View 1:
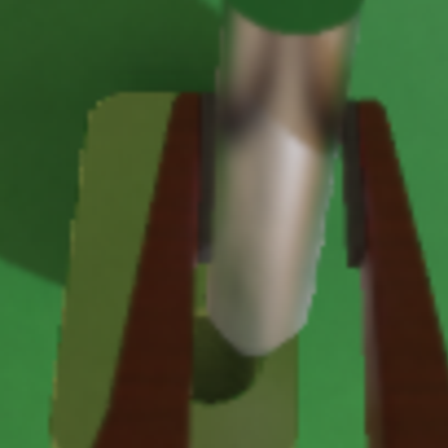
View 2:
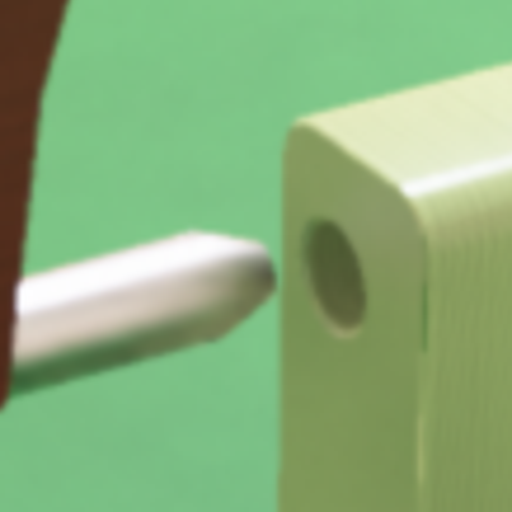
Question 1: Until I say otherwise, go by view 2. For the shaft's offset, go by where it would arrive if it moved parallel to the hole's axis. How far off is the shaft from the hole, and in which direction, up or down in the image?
3.5 mm up

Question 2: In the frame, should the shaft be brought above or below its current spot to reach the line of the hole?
Below

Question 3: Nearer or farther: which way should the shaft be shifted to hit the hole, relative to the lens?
Nearer

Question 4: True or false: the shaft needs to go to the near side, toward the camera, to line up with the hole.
True

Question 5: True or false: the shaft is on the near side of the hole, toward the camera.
False
